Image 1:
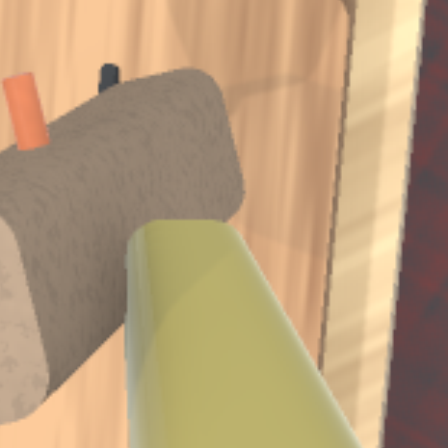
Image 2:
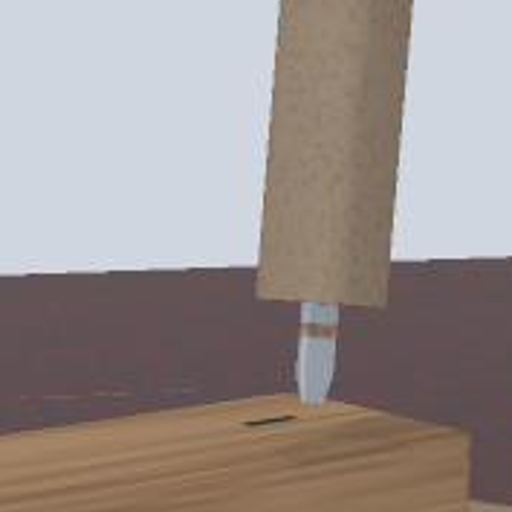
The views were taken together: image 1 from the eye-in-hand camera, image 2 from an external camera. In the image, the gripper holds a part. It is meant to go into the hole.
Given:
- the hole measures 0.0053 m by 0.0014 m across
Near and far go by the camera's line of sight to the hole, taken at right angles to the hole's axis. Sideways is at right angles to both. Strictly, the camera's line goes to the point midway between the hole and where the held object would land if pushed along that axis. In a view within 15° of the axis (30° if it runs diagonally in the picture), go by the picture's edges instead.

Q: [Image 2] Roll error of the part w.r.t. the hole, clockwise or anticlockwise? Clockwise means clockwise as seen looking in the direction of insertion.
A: Anticlockwise
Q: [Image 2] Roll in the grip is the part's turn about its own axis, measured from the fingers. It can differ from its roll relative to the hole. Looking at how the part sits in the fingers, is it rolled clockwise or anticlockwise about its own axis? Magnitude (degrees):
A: 15° anticlockwise
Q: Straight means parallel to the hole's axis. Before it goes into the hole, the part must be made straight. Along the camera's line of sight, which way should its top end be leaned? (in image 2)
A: Toward the camera
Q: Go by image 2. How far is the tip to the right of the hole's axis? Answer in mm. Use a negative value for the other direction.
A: 3.3
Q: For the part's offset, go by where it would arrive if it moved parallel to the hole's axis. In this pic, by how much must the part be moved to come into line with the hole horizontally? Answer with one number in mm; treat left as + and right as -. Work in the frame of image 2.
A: +3.3 mm
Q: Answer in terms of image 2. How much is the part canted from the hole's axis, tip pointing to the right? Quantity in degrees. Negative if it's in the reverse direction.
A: -4
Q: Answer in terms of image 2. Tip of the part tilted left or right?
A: Left
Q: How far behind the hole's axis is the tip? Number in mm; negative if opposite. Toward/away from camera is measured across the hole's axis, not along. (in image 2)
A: -5.0
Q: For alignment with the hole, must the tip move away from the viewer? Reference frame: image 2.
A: Yes
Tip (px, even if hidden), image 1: (194, 133)
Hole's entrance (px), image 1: (108, 102)
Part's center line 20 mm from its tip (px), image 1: (127, 185)
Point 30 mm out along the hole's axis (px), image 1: (23, 269)
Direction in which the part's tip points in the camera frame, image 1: [0.23, -0.05, 0.97]
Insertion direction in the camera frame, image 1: [0.16, -0.21, 0.96]
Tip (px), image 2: (312, 402)
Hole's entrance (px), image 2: (270, 421)
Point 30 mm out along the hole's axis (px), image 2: (274, 35)
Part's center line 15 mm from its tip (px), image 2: (329, 207)
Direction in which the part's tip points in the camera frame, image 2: [-0.07, 0.99, 0.14]
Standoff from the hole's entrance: 2.5 mm
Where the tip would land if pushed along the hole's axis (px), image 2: (311, 434)
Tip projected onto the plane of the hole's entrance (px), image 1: (199, 121)
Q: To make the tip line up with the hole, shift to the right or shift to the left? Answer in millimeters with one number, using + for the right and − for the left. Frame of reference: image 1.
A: -5.8
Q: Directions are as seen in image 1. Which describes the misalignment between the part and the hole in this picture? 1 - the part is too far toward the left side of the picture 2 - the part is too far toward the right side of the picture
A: 2
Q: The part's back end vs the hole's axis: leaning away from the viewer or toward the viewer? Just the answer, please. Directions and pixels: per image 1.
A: Toward
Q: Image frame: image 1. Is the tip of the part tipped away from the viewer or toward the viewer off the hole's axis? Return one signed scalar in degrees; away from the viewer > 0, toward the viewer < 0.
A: 7
